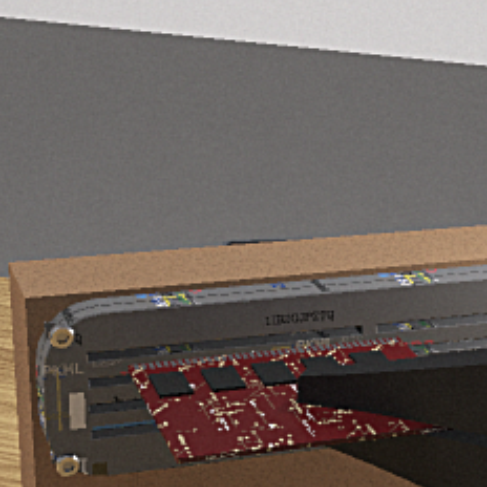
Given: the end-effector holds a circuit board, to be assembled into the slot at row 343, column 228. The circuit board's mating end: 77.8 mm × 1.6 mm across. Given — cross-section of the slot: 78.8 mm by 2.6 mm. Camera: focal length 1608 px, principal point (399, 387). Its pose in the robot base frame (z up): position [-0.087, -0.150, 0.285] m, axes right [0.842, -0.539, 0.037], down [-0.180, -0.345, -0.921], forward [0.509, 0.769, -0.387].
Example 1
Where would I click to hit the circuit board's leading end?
(267, 353)

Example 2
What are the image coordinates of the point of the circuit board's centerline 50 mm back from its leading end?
(322, 427)

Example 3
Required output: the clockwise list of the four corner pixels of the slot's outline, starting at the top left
(90, 352), (359, 326), (359, 334), (91, 361)

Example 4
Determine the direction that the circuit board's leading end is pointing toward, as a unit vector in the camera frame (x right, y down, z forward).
[-0.35, -0.39, 0.85]

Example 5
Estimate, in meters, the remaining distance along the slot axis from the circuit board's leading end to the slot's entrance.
0.0079 m

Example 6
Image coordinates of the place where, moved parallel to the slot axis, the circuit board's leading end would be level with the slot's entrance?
(259, 343)

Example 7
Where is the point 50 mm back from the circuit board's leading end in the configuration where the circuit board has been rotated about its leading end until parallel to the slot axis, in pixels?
(323, 424)

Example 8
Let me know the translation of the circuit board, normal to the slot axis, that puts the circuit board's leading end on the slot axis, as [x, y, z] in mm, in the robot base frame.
[-8.6, 1.8, 0.8]

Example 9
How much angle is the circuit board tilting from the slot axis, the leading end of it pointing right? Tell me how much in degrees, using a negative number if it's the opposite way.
1

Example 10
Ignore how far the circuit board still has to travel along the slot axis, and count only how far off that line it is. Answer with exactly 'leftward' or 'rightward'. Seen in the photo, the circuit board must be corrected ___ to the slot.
leftward

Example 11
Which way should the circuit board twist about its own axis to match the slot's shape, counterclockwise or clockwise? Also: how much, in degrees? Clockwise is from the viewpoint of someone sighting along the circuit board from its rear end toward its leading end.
0°

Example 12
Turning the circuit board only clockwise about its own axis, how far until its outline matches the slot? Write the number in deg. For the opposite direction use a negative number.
0

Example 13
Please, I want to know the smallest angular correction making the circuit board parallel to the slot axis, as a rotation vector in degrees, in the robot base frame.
[-1, 0, 0]

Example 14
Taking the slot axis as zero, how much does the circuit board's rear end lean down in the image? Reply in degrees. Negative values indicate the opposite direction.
1

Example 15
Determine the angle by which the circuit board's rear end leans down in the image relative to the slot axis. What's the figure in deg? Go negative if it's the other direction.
1

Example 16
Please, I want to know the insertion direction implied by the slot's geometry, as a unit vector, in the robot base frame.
[0.21, 0.98, 0.00]

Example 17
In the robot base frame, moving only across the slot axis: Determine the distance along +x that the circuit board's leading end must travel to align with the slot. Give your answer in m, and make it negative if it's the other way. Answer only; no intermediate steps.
-0.0086
